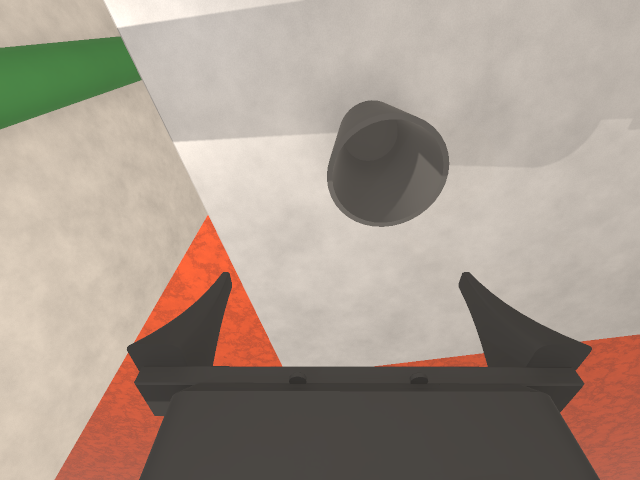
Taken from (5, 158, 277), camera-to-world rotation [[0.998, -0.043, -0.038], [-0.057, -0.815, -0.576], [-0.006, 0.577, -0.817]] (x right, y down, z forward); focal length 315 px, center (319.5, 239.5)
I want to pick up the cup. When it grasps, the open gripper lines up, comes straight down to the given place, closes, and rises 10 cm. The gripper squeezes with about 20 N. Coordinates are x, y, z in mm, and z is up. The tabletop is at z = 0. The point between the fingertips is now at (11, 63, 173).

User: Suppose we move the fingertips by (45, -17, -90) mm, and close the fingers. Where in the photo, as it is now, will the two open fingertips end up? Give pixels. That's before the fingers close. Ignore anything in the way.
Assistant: (329, 207) and (473, 207)

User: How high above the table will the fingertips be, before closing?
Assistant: 82 mm

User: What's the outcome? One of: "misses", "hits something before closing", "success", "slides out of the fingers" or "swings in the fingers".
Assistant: slides out of the fingers

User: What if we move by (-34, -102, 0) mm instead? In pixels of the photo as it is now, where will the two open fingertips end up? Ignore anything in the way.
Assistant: (214, 400) and (373, 401)

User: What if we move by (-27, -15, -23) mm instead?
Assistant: (197, 272) and (387, 272)

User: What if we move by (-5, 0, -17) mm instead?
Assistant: (229, 255) and (436, 254)

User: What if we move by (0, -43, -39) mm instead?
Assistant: (261, 288) and (424, 288)
